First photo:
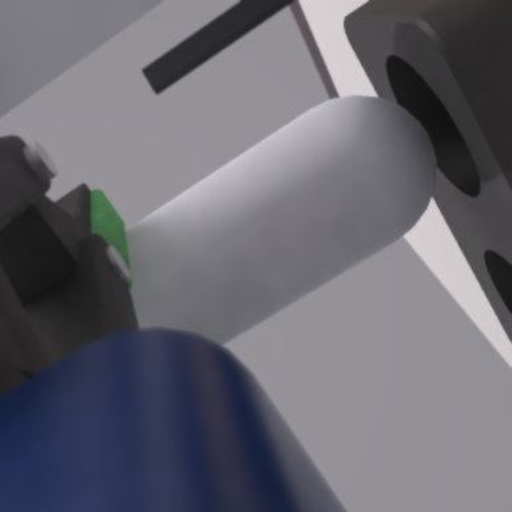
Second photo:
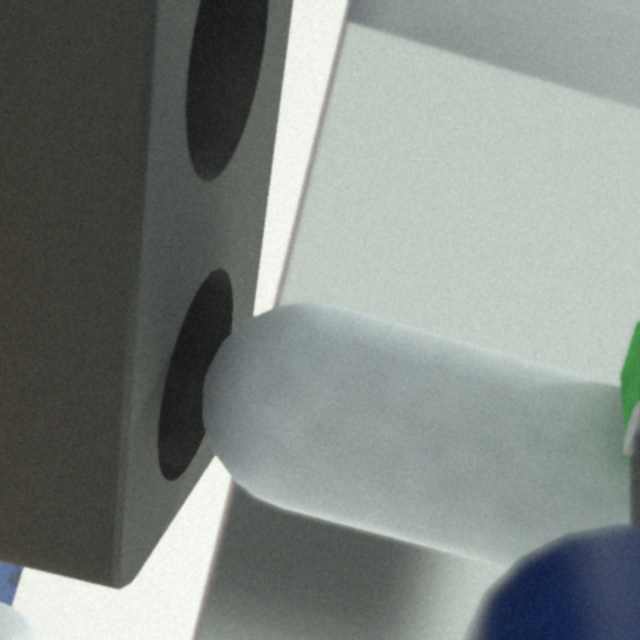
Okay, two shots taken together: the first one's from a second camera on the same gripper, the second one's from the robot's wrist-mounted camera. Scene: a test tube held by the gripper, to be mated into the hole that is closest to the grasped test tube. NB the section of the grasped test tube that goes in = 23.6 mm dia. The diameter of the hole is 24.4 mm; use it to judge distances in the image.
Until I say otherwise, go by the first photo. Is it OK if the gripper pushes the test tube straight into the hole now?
Yes. It's lined up and straight, so guide it straight in.
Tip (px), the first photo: (421, 132)
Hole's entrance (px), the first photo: (431, 127)
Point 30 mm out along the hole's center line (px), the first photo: (252, 237)
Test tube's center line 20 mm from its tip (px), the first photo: (302, 207)
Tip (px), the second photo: (210, 380)
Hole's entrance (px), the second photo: (197, 375)
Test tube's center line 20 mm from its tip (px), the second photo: (385, 428)
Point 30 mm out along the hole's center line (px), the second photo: (459, 444)
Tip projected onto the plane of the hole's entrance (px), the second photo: (197, 376)
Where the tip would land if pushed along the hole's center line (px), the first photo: (431, 126)
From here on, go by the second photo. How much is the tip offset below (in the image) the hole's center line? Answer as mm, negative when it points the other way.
0.1
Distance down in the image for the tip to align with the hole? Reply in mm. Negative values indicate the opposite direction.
-0.1
